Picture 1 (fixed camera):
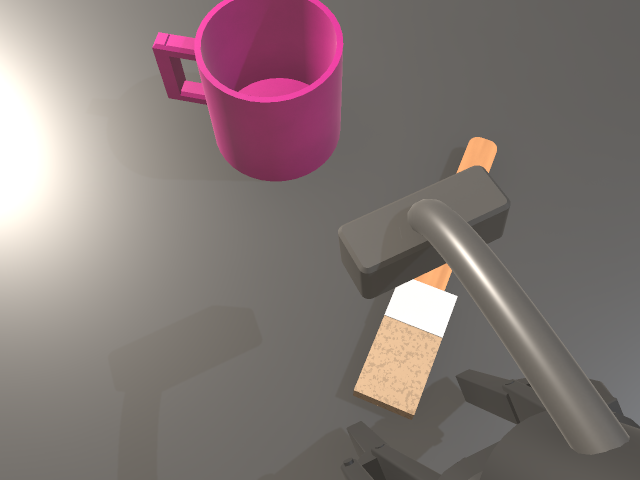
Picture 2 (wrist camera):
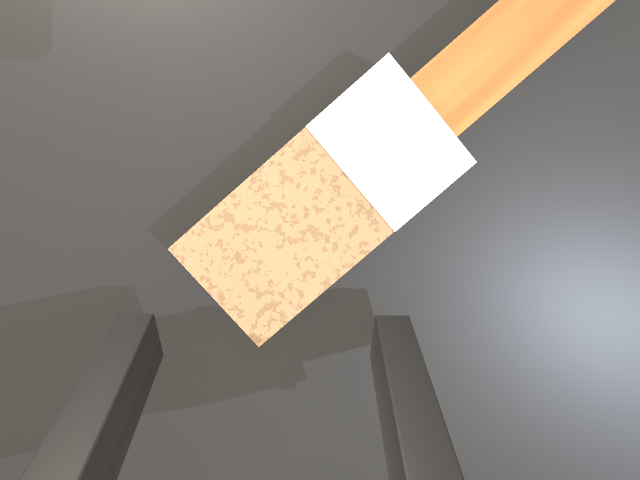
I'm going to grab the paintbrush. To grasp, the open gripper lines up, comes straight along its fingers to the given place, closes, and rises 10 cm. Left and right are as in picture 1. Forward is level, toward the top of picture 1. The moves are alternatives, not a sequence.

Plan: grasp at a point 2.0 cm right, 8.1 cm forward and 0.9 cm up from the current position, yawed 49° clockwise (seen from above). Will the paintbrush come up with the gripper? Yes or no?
No

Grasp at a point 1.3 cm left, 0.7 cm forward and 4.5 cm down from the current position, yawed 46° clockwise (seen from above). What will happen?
A finger hits the table on the way in.

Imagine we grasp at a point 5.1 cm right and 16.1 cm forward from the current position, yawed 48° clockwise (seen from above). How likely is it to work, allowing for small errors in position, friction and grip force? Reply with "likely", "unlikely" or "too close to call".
likely

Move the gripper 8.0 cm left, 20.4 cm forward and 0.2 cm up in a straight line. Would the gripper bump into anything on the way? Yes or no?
Yes

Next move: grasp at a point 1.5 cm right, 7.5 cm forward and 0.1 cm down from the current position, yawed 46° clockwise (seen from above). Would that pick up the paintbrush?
Yes

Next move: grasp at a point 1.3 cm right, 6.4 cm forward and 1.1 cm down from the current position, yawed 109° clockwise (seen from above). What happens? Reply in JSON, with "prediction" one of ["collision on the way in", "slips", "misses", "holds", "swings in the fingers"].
{"prediction": "collision on the way in"}

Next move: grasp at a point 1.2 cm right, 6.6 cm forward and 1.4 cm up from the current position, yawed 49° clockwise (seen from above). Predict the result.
The fingers miss it, and close on air.

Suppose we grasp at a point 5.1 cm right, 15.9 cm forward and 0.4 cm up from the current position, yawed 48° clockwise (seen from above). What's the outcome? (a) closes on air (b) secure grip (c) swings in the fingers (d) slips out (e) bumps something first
b

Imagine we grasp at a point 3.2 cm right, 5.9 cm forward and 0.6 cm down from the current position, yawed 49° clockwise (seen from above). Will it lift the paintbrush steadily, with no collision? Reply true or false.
false

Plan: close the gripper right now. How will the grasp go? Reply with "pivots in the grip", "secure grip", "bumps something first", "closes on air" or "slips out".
slips out

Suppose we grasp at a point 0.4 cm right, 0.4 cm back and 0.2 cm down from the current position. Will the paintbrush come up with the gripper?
No
